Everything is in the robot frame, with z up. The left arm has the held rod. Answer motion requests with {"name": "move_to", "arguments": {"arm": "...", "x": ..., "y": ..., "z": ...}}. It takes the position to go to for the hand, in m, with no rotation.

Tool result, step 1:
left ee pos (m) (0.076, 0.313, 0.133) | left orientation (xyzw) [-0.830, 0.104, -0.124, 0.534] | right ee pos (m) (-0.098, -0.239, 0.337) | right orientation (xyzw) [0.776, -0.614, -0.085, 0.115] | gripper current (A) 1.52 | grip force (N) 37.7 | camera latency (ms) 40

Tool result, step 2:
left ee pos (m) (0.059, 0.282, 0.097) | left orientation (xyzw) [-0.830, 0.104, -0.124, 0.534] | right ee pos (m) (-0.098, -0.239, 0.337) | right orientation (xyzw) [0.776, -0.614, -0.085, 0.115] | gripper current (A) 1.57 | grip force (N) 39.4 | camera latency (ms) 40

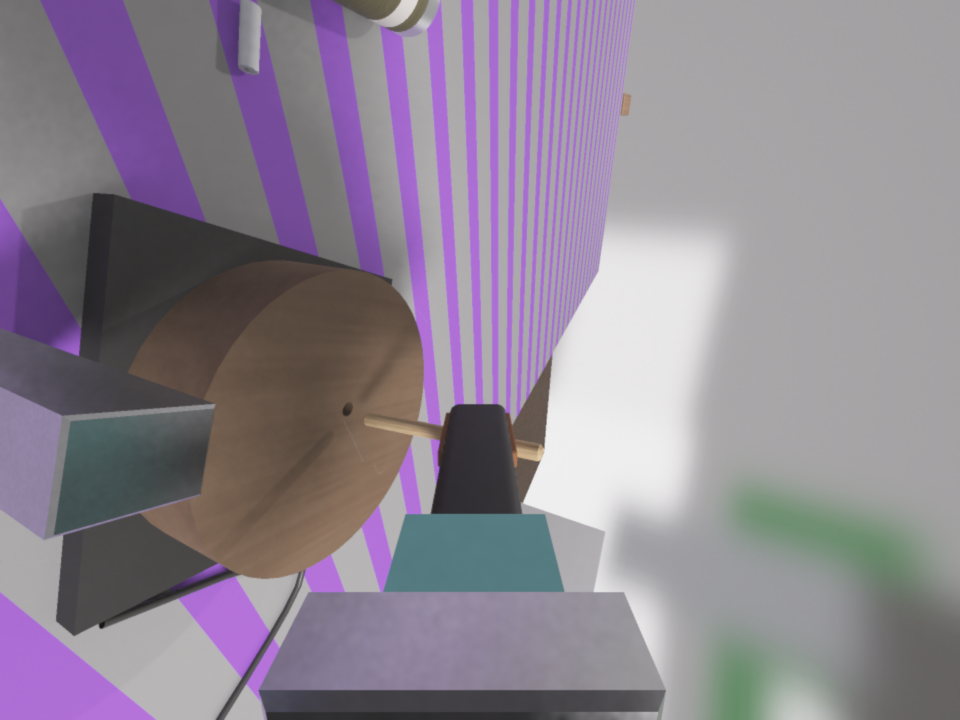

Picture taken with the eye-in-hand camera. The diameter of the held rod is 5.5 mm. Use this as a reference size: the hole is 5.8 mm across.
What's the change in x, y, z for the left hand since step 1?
(-0.017, -0.031, -0.036)

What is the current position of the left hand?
(0.059, 0.282, 0.097)

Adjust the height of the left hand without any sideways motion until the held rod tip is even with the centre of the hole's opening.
{"name": "move_to", "arguments": {"arm": "left", "x": 0.059, "y": 0.282, "z": 0.089}}
